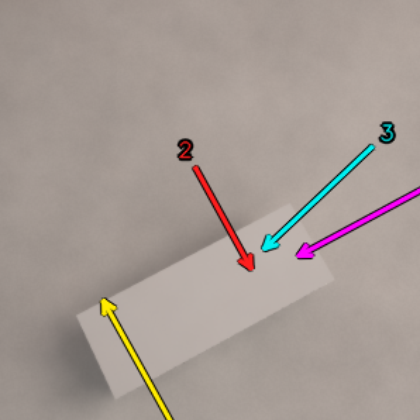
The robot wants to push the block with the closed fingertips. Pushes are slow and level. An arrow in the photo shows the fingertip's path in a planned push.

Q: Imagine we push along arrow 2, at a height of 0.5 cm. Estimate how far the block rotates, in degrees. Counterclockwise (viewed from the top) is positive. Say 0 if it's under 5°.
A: -24
